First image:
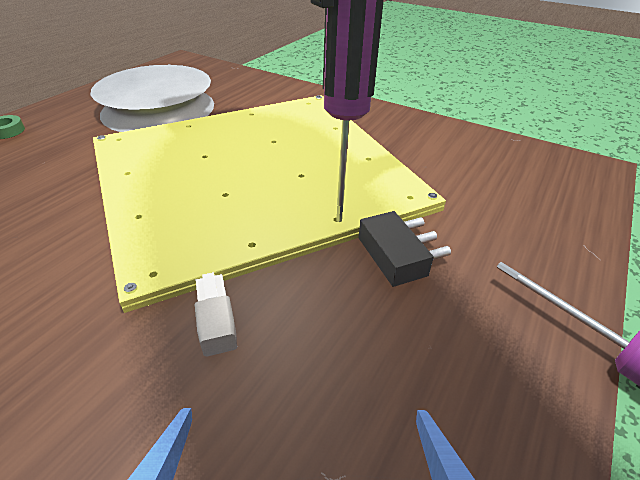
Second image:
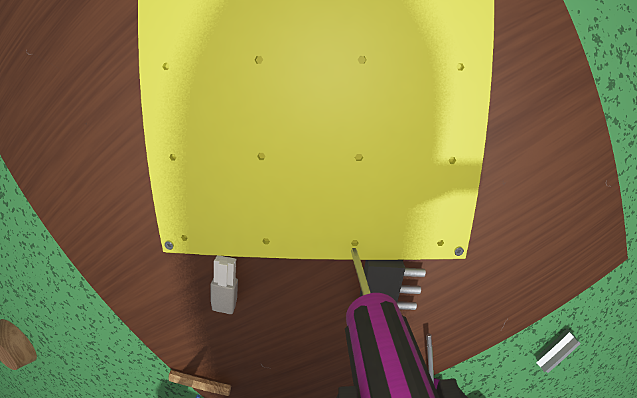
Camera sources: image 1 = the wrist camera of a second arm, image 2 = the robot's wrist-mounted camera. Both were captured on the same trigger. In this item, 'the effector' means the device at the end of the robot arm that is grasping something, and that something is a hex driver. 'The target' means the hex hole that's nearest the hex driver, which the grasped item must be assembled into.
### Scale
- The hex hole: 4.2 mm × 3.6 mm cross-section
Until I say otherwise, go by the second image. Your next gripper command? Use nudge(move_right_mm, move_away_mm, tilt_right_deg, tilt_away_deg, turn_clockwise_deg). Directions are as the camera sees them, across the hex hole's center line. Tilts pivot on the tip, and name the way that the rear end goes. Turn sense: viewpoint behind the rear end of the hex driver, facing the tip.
nudge(1.0, -3.3, -4, 4, 2)
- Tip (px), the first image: (339, 220)
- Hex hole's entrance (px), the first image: (336, 219)
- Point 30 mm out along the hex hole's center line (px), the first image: (339, 171)
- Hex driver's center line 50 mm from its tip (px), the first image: (345, 127)
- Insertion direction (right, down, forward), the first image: [-0.01, 0.75, 0.66]
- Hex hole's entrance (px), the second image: (354, 243)
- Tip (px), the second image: (353, 250)
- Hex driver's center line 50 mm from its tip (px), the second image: (369, 302)
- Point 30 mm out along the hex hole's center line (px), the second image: (358, 274)
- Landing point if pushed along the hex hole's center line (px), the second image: (353, 248)
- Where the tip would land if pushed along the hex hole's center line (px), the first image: (338, 223)
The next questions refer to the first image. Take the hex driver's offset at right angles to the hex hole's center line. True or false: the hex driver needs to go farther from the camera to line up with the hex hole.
True
